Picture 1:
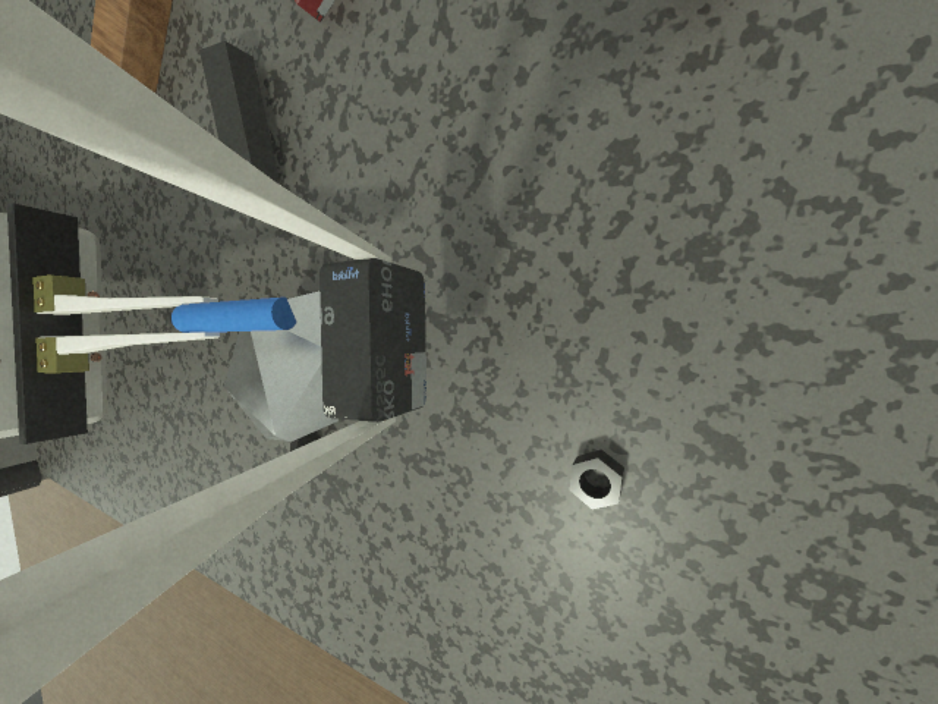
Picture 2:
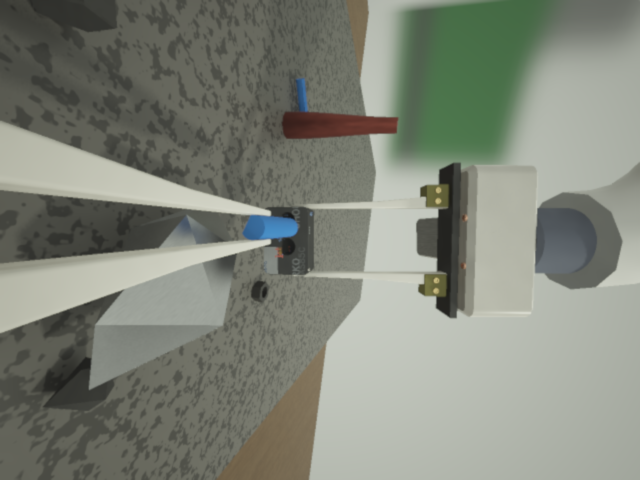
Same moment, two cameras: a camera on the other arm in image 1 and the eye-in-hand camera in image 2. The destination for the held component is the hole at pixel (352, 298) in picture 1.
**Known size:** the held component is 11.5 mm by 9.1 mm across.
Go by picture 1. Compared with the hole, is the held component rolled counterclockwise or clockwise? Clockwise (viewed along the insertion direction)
Clockwise

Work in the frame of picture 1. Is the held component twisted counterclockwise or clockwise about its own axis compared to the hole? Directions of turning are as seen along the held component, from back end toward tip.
Clockwise

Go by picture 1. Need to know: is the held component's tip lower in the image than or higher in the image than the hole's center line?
Lower

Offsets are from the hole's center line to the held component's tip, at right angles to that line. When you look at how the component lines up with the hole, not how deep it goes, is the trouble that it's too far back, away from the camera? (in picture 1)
No

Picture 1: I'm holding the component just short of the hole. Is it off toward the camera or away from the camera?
It's off toward the camera.
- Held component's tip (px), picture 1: (285, 313)
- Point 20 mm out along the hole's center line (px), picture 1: (308, 301)
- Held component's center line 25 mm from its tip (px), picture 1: (235, 316)
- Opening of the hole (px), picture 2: (286, 220)
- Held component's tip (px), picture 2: (289, 227)
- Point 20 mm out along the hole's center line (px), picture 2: (277, 220)
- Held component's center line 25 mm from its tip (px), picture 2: (275, 227)
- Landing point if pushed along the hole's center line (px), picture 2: (298, 227)
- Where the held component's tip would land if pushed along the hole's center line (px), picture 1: (335, 311)

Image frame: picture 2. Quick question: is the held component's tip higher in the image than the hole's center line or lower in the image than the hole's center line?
Lower

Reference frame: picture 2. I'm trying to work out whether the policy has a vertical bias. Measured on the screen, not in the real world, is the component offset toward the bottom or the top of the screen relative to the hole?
Bottom

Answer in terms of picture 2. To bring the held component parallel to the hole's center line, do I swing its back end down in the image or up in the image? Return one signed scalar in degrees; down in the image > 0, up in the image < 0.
0
